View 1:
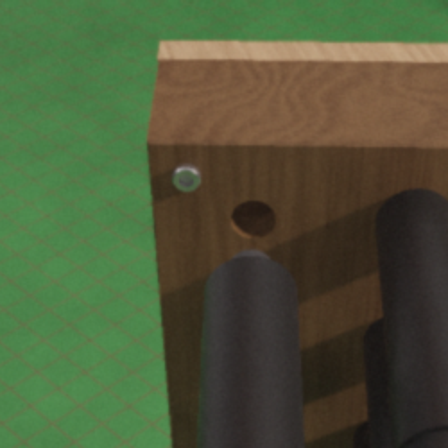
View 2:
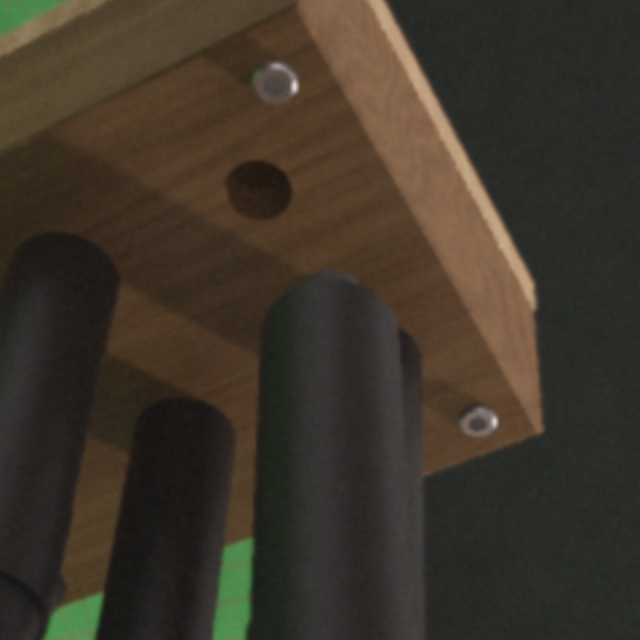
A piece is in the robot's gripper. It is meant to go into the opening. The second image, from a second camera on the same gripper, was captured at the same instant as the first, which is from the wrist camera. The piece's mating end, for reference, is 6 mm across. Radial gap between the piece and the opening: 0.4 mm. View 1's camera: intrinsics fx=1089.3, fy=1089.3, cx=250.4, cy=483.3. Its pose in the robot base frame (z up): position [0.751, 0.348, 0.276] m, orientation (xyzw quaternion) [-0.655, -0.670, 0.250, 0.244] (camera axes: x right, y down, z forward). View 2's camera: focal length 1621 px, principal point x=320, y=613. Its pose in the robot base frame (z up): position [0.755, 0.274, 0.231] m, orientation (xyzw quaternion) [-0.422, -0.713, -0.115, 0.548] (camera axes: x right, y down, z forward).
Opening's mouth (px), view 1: x=253, y=219
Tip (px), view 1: x=250, y=268
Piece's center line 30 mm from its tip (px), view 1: x=250, y=428
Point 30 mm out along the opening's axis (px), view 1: x=248, y=355
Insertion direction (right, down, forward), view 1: [0.02, -0.76, 0.66]
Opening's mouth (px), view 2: x=257, y=190
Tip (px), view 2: x=329, y=297
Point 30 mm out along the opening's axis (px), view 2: x=233, y=380
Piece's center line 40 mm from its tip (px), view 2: x=331, y=634
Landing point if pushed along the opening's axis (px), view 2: x=339, y=155
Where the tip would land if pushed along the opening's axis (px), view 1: x=254, y=167
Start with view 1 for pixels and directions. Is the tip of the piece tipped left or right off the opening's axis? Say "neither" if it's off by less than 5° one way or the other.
neither
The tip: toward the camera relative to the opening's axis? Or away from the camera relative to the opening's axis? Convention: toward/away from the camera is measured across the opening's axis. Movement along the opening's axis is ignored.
Toward
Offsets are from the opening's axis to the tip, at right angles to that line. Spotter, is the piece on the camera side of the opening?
Yes
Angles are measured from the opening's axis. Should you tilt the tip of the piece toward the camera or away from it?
toward
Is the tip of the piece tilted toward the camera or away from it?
away
